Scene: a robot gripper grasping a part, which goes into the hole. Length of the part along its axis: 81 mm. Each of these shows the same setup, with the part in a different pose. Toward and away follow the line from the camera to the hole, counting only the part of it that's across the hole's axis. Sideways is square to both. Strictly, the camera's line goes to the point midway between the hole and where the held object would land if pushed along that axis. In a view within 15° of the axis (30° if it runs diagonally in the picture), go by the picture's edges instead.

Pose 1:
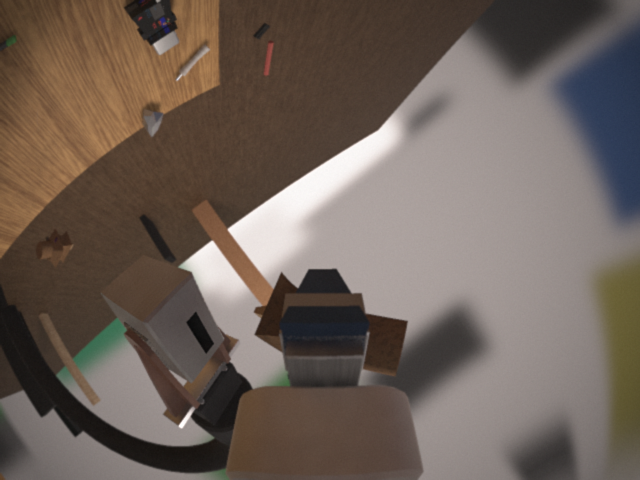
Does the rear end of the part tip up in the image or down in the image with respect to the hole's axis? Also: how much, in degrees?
0°
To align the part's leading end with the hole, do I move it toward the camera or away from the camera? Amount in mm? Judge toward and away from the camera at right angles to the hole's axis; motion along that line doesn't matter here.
19 mm toward
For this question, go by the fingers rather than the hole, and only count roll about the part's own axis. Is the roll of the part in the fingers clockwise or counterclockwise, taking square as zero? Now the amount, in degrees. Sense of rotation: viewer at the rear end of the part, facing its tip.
28° counterclockwise
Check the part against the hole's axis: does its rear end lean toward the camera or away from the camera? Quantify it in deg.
3° toward
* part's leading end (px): (259, 314)
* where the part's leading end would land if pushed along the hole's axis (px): (232, 305)

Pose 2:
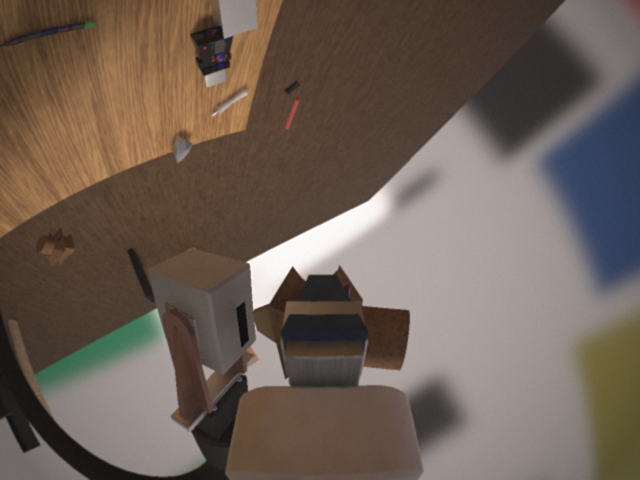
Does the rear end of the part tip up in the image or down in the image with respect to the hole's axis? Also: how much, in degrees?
7° up
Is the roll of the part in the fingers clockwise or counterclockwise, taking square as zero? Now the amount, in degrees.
0°
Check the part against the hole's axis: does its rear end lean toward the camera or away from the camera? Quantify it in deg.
2° away
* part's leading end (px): (255, 319)
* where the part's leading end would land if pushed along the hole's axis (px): (245, 316)
